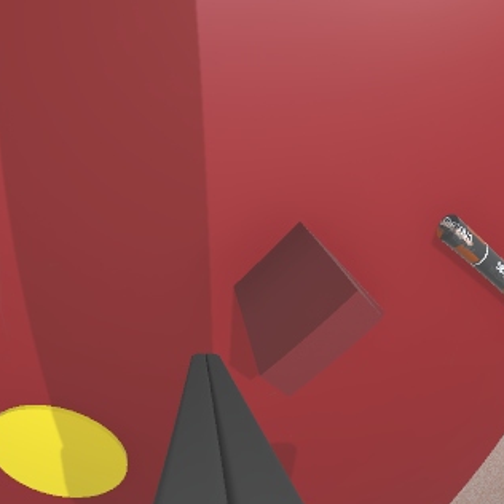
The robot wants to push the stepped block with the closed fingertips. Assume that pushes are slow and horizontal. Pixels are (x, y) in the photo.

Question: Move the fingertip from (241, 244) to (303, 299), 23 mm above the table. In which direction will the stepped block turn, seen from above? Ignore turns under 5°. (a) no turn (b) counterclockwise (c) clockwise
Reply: a
